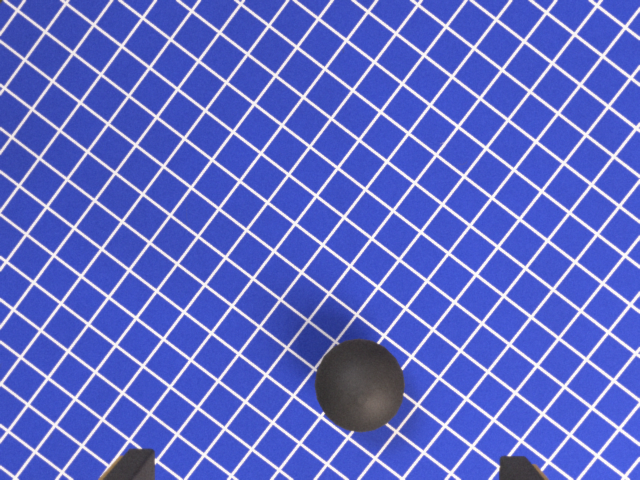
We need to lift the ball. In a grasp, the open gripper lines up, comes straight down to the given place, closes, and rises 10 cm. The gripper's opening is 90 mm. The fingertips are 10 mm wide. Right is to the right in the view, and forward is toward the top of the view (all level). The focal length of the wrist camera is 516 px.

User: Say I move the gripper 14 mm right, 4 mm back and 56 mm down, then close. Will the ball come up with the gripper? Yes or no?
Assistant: No

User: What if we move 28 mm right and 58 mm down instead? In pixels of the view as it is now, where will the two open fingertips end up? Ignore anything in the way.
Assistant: [282, 397] and [523, 401]

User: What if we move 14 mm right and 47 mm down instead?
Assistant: [240, 407] and [495, 411]

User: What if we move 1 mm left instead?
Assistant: [151, 471] and [493, 478]

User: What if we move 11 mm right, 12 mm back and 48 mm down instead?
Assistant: [230, 439] and [484, 444]

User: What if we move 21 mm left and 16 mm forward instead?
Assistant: [74, 410] and [416, 417]
